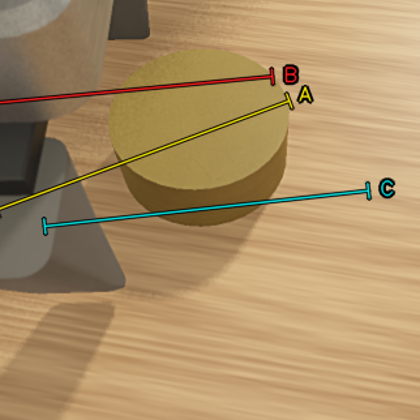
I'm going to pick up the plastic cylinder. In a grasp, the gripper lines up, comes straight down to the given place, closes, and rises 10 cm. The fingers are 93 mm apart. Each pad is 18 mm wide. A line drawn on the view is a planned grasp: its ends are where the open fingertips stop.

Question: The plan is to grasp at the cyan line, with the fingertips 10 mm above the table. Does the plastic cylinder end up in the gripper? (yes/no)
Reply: no
